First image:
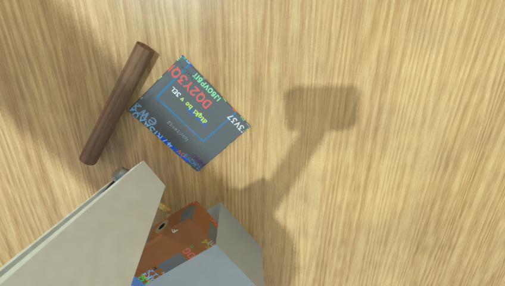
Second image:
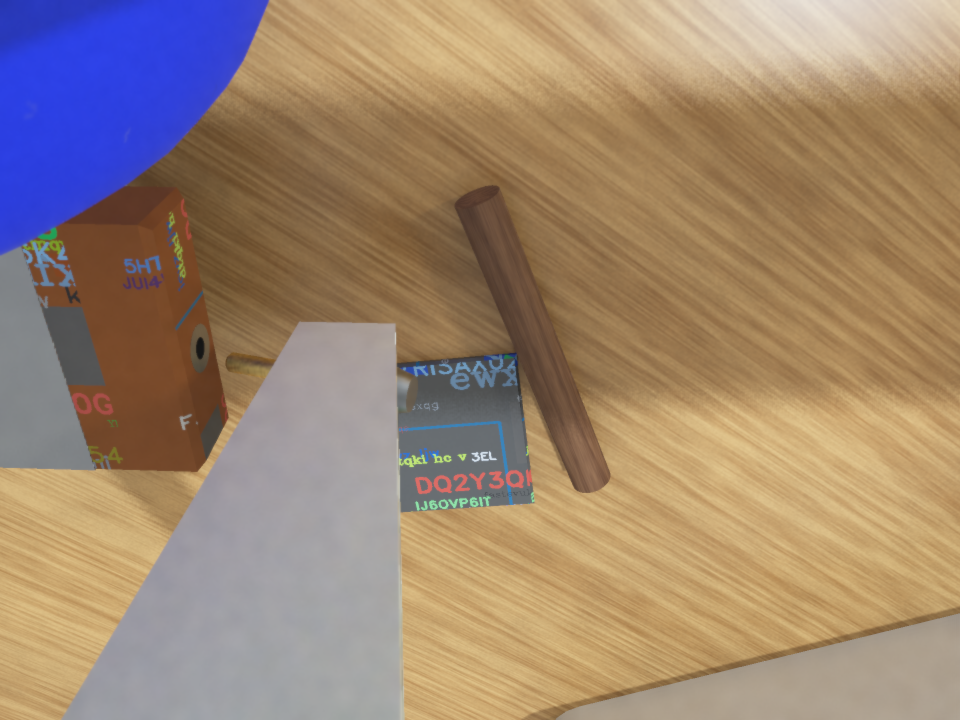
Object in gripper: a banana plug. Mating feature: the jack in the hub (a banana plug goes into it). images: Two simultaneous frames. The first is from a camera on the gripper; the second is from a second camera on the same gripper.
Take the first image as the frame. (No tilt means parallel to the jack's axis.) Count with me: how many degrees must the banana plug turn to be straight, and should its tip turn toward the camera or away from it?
11 degrees, toward the camera.

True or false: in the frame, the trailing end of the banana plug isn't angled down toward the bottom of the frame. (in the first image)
False

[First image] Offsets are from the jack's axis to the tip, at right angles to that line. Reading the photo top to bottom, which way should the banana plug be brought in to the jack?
Toward the bottom

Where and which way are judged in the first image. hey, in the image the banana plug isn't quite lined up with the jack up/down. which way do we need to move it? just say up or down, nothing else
down

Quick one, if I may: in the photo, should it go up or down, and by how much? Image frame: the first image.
Down, 8 mm
